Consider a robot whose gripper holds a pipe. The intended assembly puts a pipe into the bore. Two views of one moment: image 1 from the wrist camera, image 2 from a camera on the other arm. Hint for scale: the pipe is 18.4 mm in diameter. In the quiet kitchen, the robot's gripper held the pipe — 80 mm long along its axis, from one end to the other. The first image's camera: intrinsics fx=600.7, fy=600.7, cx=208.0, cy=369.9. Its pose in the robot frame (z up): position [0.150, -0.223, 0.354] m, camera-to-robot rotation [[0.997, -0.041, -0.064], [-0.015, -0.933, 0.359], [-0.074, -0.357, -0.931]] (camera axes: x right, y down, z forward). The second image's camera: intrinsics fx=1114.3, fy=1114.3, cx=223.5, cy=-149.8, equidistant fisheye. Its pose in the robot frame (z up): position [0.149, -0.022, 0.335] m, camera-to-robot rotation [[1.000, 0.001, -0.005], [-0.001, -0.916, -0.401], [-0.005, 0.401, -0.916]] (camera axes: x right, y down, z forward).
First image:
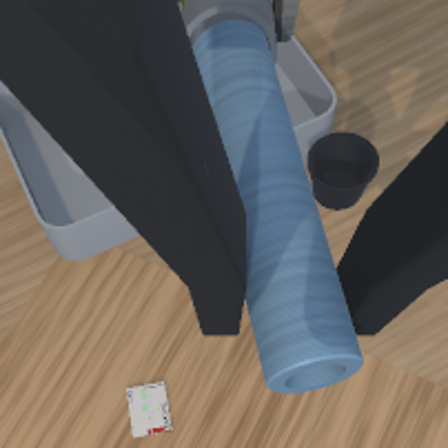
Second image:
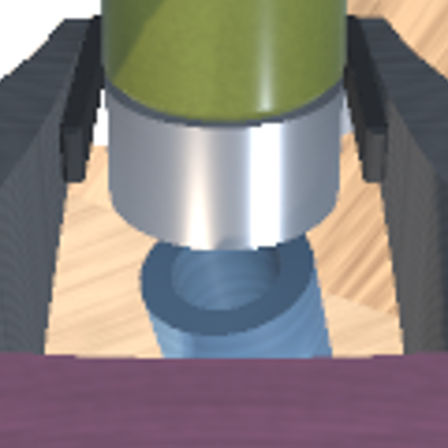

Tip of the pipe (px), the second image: x=225, y=268
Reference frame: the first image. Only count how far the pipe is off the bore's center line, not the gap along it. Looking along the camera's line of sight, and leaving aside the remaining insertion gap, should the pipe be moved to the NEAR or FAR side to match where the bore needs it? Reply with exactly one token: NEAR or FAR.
FAR
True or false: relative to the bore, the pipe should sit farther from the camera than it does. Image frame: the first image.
True
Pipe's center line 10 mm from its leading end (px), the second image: x=241, y=328
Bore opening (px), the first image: x=227, y=56
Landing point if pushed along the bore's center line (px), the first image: x=227, y=38
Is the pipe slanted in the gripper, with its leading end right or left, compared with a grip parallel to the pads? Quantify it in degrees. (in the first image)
11.0° left
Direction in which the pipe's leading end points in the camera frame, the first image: [-0.19, -0.92, 0.34]
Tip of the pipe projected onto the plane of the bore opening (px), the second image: x=225, y=209
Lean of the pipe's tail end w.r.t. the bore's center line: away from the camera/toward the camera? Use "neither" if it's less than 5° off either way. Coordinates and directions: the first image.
Away
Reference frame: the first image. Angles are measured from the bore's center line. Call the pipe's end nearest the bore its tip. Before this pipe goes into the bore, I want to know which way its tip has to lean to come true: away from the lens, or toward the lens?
Away from the lens
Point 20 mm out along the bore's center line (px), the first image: x=229, y=106
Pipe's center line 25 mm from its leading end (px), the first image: x=251, y=142
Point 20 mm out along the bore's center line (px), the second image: x=224, y=339
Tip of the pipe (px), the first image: x=228, y=55
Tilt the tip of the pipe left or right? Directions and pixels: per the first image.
Right
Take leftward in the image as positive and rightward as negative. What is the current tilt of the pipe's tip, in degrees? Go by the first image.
10.2°
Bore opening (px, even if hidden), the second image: x=224, y=188
